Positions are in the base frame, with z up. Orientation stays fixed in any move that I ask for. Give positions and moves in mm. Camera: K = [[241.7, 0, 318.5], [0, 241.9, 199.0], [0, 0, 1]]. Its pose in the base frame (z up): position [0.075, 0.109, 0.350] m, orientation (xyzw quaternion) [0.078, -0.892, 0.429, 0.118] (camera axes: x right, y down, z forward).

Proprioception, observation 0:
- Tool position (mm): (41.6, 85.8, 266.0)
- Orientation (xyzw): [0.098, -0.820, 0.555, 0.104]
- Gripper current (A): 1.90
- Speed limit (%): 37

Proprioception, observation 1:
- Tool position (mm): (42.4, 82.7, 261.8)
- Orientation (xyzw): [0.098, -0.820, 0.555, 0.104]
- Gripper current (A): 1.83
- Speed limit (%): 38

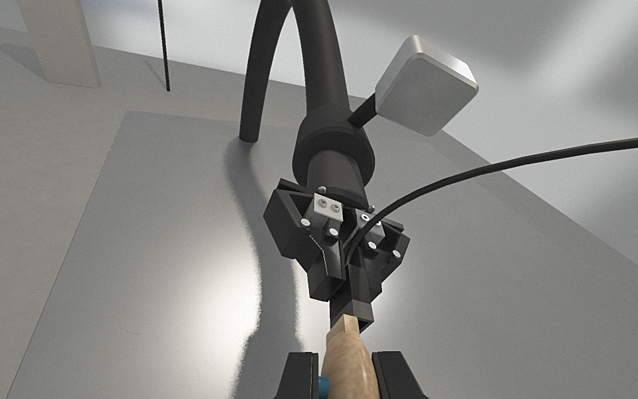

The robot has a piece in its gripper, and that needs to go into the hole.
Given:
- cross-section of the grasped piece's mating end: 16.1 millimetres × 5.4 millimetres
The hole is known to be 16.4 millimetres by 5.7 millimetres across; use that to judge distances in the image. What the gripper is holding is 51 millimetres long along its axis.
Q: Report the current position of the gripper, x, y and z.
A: (42.4, 82.7, 261.8)
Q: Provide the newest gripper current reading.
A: 1.83 A
